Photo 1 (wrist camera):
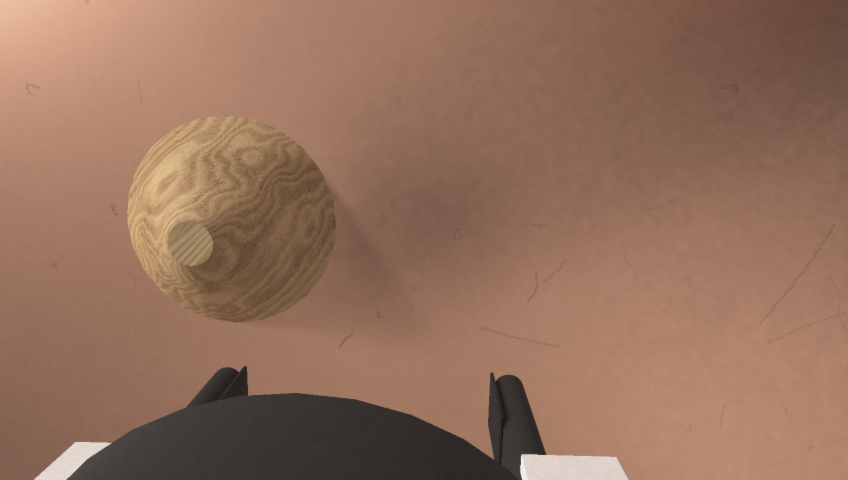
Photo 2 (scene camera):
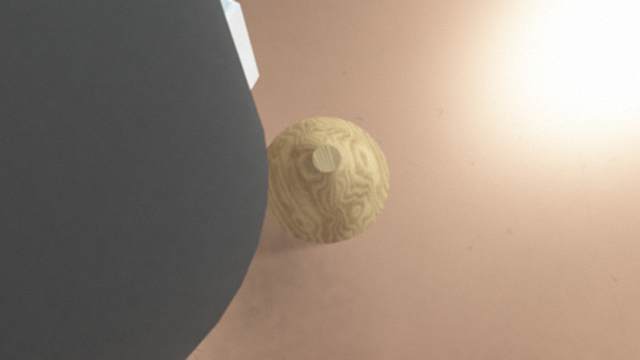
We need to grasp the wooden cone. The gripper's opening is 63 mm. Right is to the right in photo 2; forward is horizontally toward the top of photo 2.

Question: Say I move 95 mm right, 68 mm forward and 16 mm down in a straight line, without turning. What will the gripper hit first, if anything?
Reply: Nothing
